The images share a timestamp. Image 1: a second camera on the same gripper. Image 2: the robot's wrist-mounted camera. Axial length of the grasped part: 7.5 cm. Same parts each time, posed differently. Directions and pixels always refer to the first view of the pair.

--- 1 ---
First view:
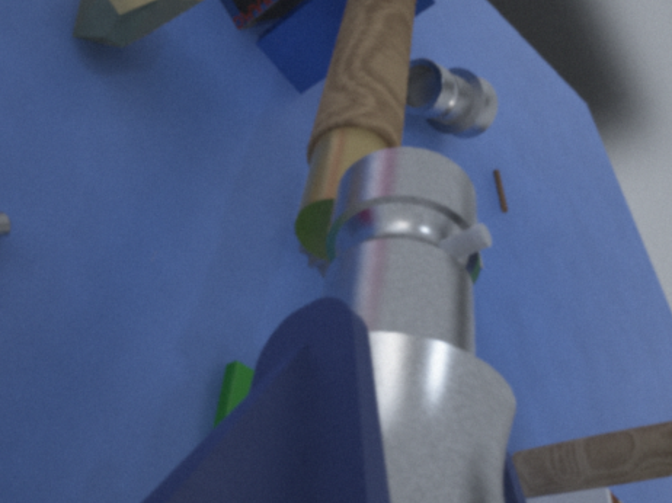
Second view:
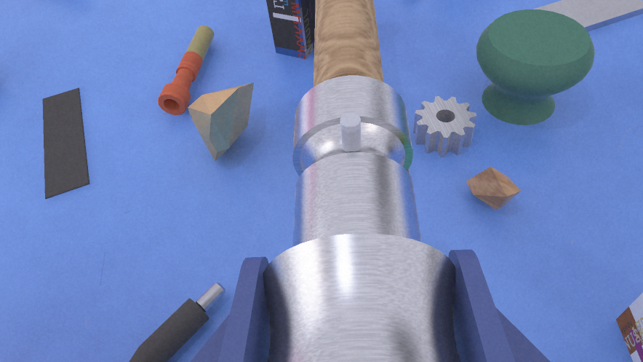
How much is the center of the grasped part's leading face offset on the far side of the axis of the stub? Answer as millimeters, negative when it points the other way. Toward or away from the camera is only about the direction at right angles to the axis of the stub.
-12.2
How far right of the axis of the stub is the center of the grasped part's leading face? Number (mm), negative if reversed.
13.6
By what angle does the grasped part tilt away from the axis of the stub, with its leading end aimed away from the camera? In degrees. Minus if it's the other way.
0.0
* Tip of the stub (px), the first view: [339, 232]

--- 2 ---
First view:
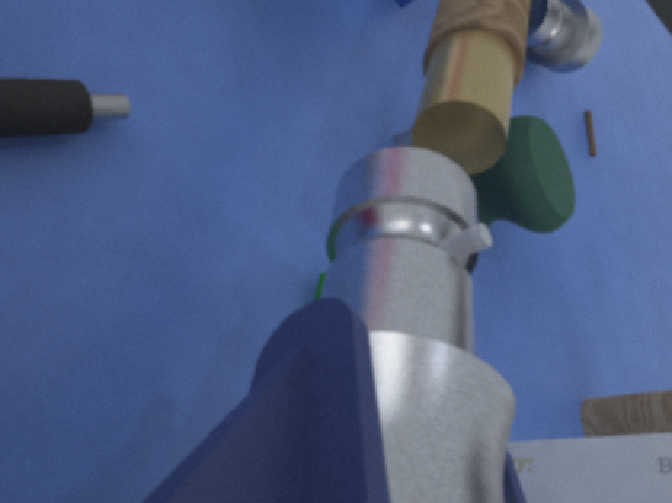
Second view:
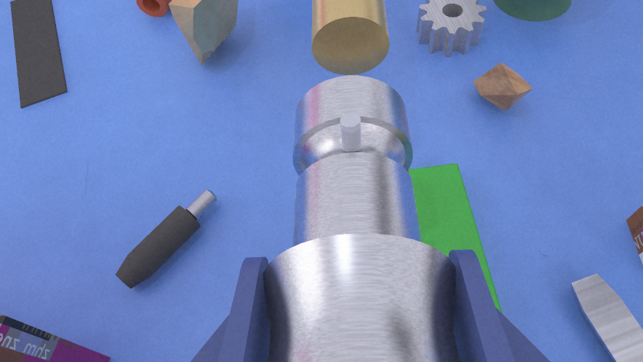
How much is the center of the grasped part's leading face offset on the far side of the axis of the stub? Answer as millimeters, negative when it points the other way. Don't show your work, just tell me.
6.0
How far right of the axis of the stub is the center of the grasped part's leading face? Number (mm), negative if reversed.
-8.0
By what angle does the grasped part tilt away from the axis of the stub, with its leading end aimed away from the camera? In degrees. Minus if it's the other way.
5.7
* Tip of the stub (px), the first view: [457, 140]

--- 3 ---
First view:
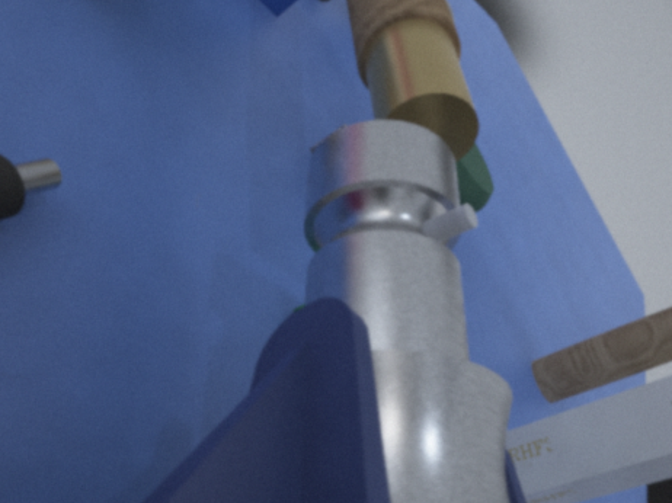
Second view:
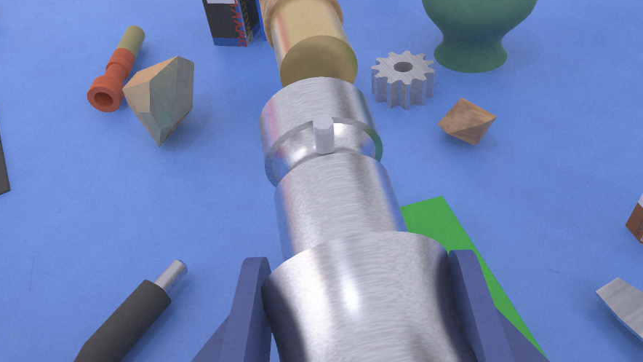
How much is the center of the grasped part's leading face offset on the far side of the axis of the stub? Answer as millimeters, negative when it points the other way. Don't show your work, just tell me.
1.3
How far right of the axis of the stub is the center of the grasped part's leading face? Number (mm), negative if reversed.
-11.0
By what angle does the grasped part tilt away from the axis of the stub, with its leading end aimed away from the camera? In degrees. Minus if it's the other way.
-3.1
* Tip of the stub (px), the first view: [428, 135]

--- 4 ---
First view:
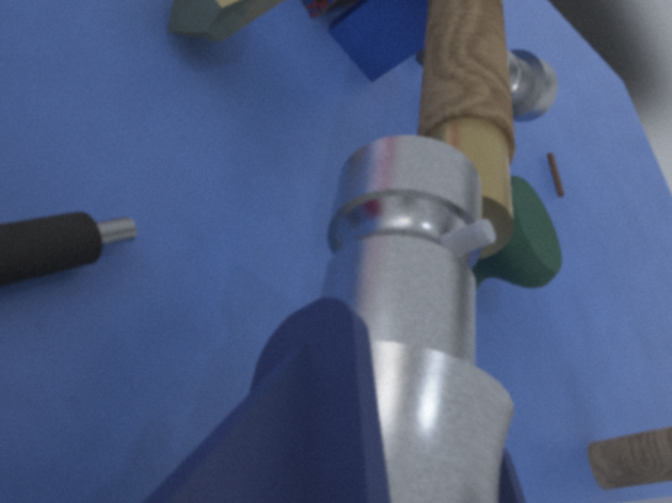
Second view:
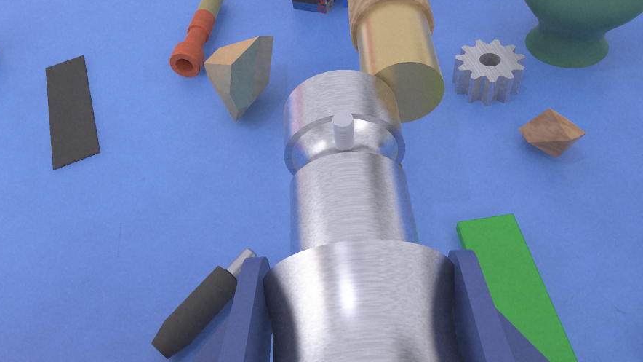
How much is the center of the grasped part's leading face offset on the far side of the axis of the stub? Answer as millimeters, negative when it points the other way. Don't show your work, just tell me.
-11.8
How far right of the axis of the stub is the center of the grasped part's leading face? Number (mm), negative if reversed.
-12.3
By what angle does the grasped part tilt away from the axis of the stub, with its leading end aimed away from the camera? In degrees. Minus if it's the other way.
-2.7
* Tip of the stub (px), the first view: [465, 229]

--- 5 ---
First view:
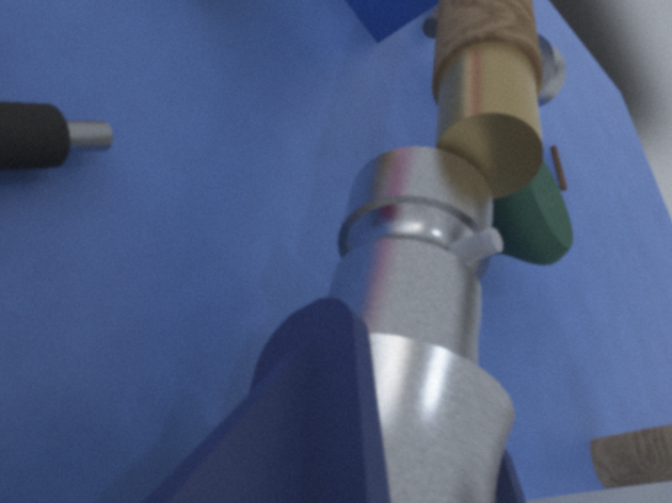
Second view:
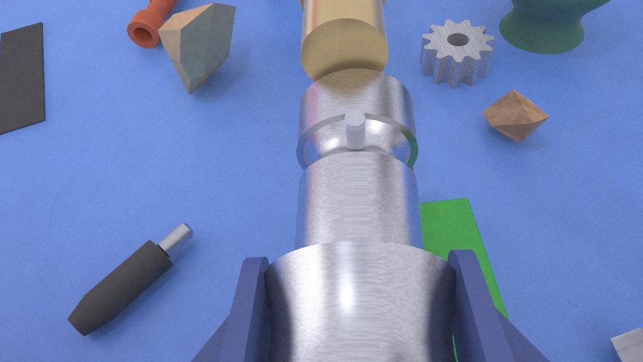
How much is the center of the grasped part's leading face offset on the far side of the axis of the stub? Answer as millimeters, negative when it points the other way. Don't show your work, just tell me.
11.1
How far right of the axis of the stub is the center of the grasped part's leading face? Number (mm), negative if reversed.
-13.2
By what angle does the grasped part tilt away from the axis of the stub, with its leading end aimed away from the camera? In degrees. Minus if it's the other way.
-0.4
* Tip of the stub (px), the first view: [487, 158]
